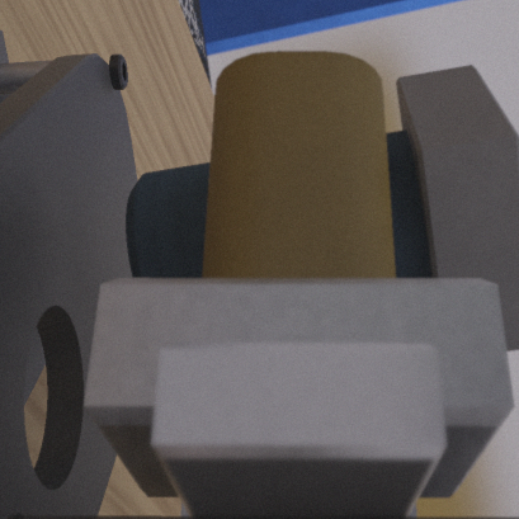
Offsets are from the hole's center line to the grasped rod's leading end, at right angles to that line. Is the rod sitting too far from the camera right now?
Yes
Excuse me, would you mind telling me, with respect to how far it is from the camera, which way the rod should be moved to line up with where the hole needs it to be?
Nearer the camera
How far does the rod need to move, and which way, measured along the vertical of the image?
16.9 mm toward the bottom
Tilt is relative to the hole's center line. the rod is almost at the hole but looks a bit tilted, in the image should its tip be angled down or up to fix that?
its tip should be angled up.
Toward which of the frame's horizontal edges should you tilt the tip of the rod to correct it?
Toward the top edge
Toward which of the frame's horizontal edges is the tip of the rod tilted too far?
Toward the bottom edge
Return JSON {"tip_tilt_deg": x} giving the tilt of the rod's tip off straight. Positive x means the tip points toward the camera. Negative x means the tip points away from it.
{"tip_tilt_deg": -4.1}
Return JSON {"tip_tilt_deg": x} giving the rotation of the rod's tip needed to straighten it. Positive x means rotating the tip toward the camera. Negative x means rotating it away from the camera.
{"tip_tilt_deg": 4.1}
